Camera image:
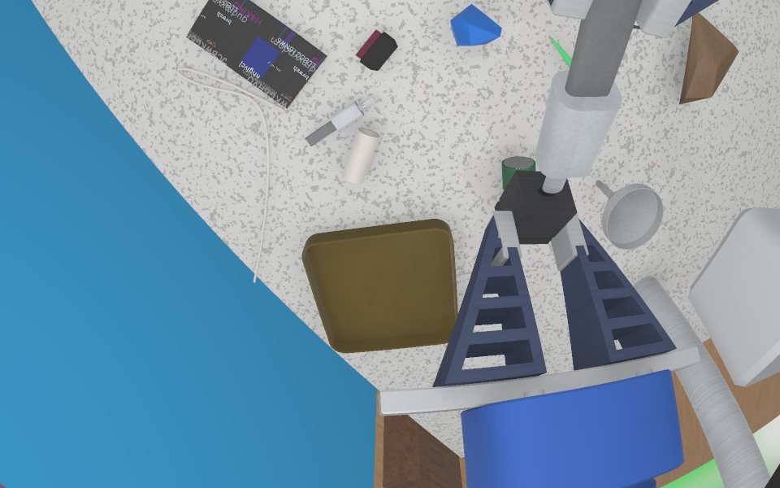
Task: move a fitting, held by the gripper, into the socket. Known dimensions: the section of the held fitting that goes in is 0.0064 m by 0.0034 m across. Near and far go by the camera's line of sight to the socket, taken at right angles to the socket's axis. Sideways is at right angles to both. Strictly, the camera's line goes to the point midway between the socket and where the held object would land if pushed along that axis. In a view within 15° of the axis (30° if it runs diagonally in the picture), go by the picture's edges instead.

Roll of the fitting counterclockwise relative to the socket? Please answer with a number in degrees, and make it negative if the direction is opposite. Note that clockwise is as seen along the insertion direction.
-2
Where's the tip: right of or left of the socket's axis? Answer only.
Right
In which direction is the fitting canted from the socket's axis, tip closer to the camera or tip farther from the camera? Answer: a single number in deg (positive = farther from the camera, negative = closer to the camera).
+11
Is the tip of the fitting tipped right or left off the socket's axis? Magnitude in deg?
Right, 8 deg
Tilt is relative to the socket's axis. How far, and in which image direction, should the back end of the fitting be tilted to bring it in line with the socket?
8° to the right
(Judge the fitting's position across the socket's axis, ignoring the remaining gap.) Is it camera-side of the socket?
No.
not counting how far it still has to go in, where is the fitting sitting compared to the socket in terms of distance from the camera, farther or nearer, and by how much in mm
farther, 1 mm
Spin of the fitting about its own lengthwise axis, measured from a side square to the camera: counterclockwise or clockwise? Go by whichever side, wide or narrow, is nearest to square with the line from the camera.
Counterclockwise
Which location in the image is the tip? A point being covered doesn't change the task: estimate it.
[552, 188]
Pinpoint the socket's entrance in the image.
[546, 191]
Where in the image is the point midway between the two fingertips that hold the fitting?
[602, 4]
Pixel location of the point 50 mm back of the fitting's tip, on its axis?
[594, 67]
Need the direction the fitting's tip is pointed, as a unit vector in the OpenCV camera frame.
[0.17, 0.36, 0.92]
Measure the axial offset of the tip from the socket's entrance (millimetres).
2 mm
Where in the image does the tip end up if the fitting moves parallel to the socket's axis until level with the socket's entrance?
[550, 191]
